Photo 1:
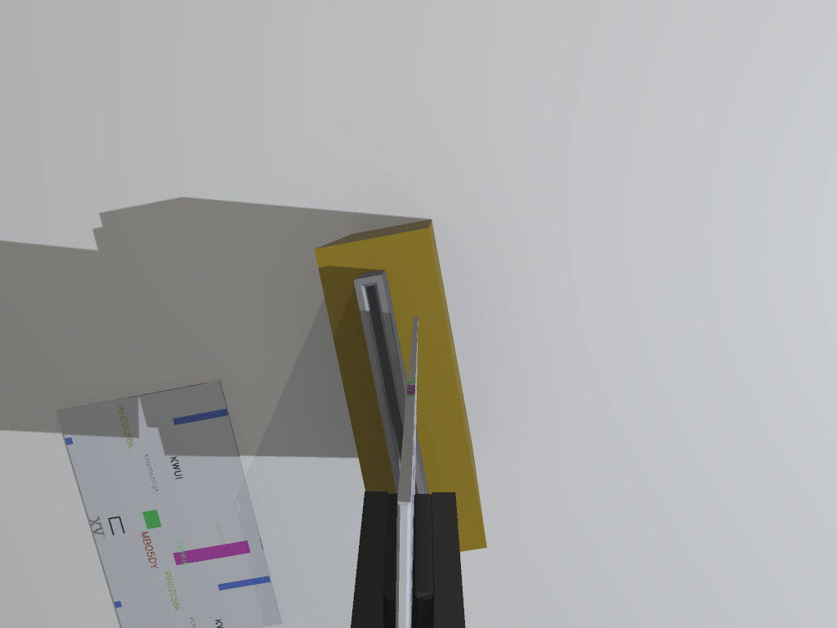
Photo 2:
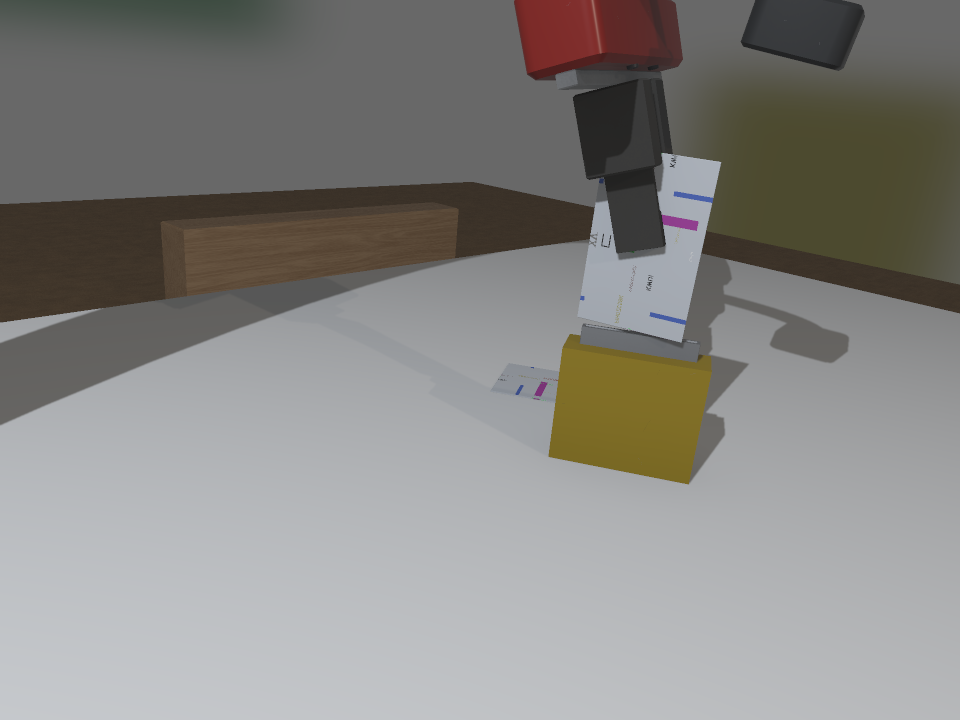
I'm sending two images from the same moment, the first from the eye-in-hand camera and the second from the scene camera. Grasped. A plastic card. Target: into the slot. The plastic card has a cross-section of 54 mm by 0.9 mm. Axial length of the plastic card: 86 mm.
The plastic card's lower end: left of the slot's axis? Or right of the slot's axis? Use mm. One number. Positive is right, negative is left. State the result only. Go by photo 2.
-6.4
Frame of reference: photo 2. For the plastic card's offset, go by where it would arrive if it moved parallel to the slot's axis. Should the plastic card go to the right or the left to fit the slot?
It should go to the right.
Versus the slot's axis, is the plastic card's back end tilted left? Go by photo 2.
No
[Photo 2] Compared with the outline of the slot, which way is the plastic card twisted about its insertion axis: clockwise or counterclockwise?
It's twisted clockwise.
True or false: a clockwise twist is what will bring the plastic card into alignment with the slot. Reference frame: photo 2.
False
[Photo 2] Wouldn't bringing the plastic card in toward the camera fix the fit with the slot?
No
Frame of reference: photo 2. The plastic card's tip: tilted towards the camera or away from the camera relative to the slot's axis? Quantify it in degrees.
2 degrees away
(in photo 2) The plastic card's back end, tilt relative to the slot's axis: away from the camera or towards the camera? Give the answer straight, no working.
Towards
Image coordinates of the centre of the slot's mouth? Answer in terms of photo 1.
(395, 418)
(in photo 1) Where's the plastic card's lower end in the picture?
(413, 449)
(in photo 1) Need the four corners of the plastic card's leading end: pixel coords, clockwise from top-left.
(413, 323), (417, 323), (413, 567), (409, 567)
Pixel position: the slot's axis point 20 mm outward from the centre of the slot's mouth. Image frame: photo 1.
(388, 456)
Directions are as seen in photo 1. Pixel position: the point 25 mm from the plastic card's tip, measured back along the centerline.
(411, 501)
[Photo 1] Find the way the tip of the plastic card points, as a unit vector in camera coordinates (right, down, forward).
[0.01, -0.14, 0.99]
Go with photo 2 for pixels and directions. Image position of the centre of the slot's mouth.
(640, 333)
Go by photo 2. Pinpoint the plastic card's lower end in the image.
(628, 329)
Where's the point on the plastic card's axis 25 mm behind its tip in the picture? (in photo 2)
(637, 281)
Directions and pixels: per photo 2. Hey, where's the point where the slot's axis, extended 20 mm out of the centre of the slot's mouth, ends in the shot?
(646, 295)
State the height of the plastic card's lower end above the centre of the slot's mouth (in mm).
2.1
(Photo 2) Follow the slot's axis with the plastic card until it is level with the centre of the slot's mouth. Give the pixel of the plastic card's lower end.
(627, 333)
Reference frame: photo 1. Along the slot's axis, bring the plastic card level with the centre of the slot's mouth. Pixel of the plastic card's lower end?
(413, 445)
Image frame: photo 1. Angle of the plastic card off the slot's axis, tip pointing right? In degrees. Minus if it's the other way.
-1
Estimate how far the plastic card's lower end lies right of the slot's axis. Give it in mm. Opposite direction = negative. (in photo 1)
4.5
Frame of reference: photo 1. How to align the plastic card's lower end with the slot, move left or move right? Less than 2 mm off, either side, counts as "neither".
Left
